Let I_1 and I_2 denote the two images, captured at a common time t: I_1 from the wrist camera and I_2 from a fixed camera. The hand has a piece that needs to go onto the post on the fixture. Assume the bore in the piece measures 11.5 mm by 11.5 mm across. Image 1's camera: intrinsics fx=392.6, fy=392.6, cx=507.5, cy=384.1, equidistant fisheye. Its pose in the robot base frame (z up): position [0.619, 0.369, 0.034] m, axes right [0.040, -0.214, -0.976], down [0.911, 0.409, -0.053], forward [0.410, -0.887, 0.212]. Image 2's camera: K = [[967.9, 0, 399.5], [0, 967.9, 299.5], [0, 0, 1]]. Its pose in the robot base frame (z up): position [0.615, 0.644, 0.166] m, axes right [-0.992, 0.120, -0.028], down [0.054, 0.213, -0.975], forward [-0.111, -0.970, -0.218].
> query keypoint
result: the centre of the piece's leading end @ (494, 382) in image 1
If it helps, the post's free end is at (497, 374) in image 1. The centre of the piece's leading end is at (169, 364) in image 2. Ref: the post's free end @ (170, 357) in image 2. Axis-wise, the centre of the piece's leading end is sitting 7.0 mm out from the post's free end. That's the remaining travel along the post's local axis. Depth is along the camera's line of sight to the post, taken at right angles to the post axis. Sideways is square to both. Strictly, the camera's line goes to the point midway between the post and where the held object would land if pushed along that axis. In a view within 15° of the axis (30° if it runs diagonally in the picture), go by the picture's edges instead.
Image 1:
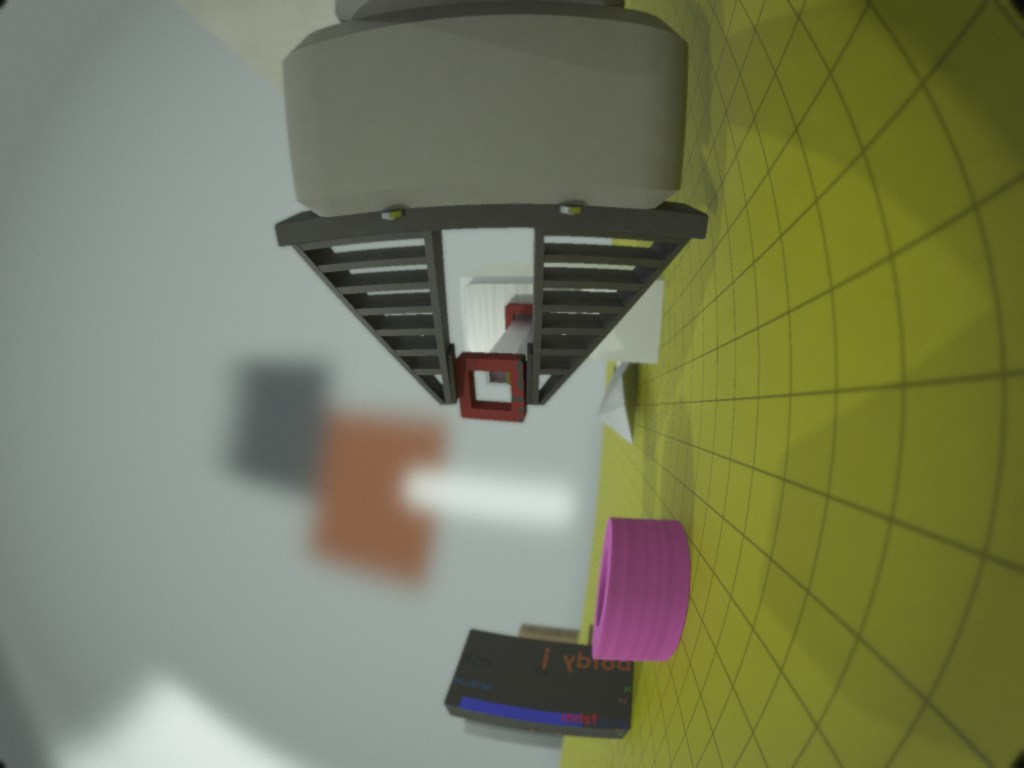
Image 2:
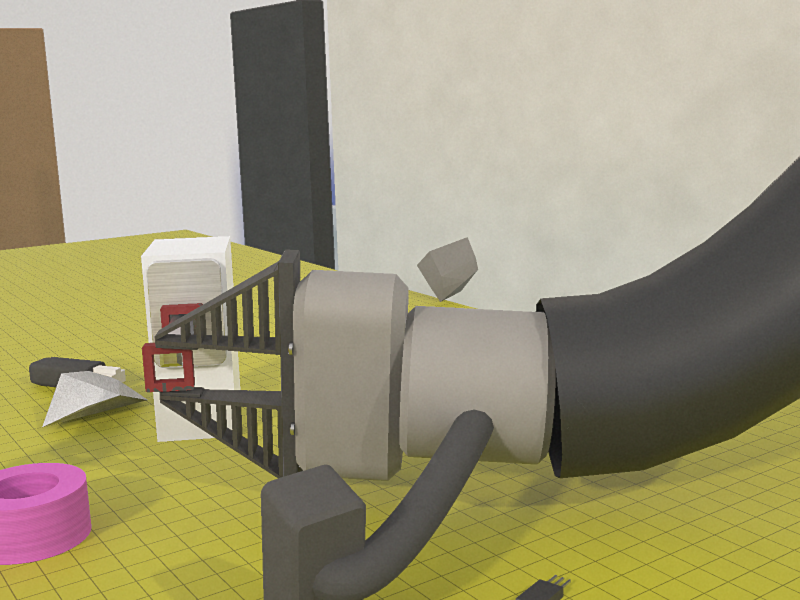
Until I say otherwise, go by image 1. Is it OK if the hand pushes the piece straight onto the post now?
Yes. It's lined up and straight, so guide it straight on.
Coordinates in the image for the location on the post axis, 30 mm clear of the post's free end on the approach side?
(466, 424)
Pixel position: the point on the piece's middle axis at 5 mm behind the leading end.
(490, 390)
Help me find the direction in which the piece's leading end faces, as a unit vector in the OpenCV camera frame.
[0.22, -0.42, 0.88]
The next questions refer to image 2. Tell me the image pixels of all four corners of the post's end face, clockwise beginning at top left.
(163, 351), (176, 350), (177, 363), (164, 364)
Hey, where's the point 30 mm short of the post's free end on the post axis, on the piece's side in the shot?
(161, 379)
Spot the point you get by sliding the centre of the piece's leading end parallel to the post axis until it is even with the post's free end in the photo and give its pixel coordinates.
(171, 359)
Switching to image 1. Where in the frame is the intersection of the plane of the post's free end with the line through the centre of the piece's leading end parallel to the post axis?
(500, 373)
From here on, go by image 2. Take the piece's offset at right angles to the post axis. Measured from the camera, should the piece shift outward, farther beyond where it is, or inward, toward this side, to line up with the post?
Inward
